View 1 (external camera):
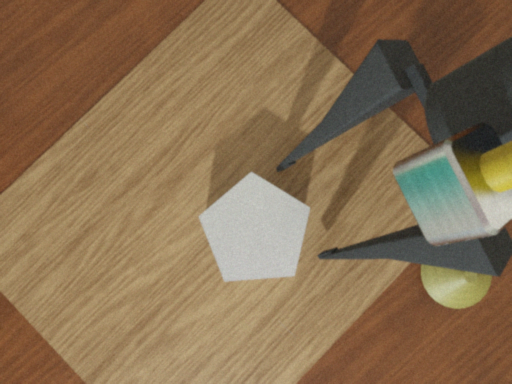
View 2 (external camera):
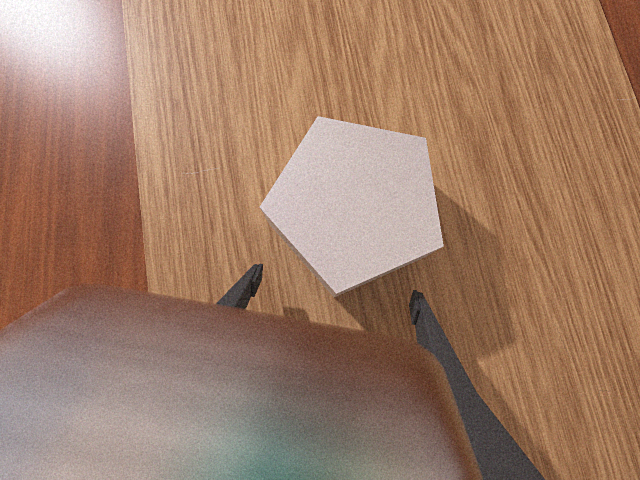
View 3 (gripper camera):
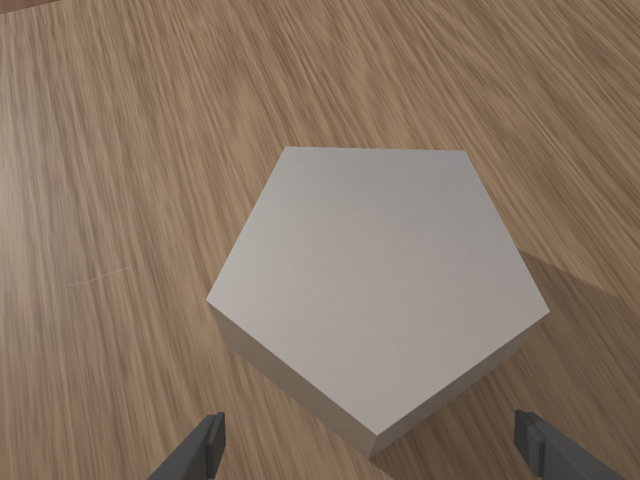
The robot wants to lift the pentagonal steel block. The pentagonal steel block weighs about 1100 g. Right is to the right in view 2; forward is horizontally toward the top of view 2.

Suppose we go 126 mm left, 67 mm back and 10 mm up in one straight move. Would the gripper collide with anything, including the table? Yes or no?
No
